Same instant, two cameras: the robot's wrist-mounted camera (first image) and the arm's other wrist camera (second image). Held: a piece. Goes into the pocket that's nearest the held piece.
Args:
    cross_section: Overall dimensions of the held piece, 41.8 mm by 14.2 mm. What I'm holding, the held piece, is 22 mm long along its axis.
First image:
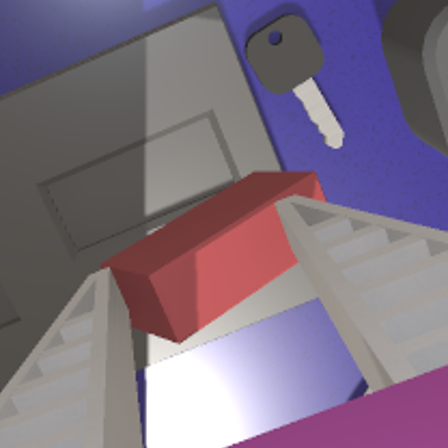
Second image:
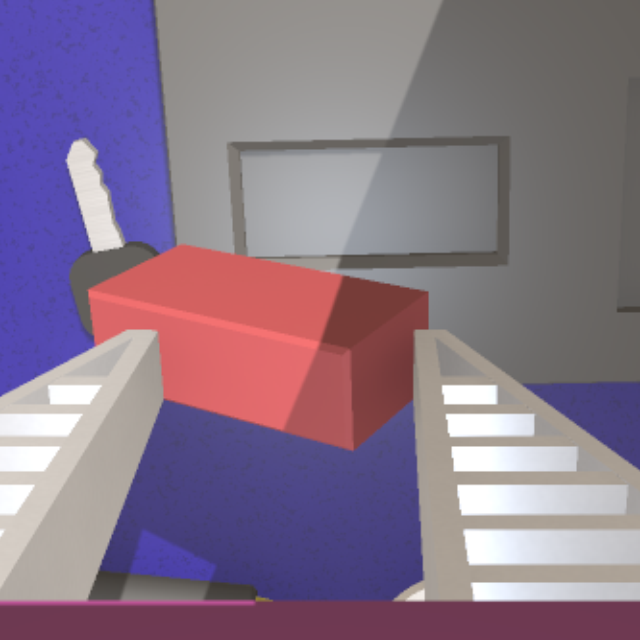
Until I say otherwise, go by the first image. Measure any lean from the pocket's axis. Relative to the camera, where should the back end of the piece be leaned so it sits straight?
Away from the camera
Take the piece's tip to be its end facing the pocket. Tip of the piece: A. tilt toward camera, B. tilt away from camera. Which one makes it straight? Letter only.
A
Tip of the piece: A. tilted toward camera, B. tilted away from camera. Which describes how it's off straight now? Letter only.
B
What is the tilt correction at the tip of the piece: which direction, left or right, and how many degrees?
Right, 28°
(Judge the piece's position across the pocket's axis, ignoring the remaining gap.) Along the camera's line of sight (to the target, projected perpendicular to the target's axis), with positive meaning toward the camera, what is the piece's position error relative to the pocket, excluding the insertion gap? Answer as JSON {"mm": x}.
{"mm": 3}
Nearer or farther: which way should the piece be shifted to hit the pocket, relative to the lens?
Farther
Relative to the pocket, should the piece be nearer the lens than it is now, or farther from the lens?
Farther
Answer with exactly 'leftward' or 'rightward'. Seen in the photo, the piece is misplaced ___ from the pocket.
rightward
